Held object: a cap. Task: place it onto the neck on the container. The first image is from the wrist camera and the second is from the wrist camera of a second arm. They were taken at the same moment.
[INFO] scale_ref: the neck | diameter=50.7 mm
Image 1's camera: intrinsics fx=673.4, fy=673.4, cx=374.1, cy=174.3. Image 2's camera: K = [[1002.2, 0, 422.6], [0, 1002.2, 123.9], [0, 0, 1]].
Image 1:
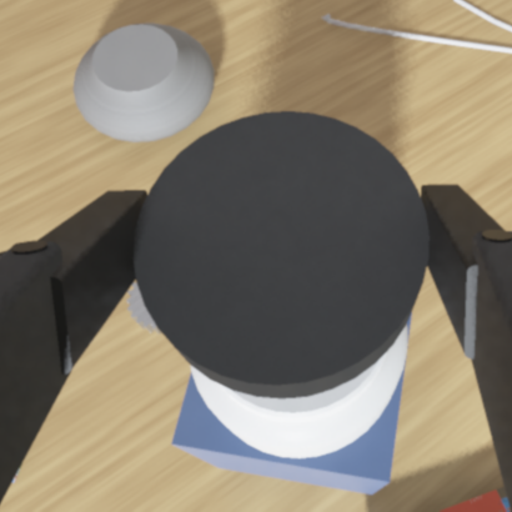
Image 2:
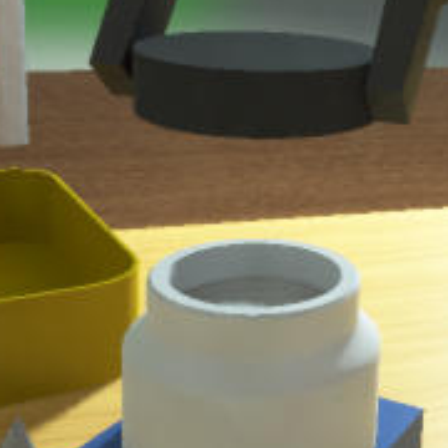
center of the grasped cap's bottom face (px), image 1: [288, 260]
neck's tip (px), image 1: [296, 315]
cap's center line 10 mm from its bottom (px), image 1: [285, 242]
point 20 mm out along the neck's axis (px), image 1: [292, 292]
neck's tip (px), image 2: [255, 272]
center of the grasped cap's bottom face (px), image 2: [258, 109]
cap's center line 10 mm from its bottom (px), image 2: [259, 66]
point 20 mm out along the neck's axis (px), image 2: [257, 192]
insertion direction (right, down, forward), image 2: [-0.06, 0.97, 0.22]
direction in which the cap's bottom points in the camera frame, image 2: [-0.06, 0.97, 0.23]
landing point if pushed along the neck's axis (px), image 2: [255, 273]
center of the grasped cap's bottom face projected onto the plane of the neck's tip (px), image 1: [296, 313]
